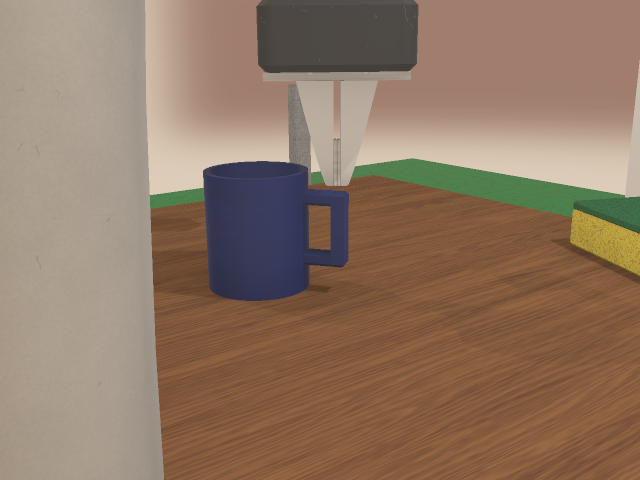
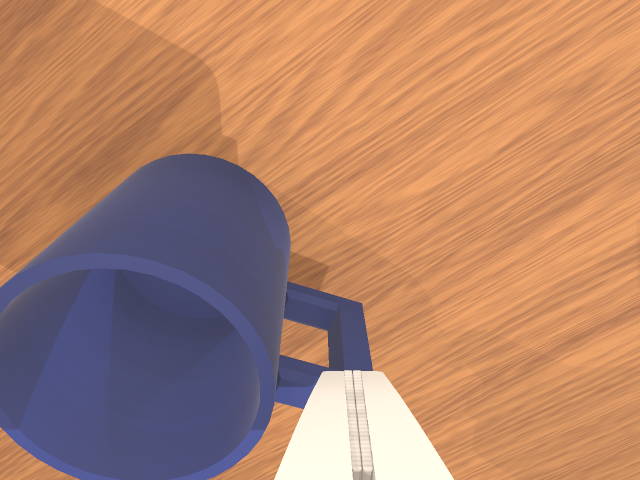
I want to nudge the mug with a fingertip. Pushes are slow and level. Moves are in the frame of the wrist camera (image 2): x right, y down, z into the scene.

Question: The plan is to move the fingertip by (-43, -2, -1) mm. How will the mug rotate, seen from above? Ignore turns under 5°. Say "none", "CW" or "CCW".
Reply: none

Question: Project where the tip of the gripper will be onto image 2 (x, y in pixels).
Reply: (184, 372)

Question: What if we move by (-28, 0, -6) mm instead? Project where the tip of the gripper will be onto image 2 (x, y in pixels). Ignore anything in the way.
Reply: (241, 383)

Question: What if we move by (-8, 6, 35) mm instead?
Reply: (321, 366)
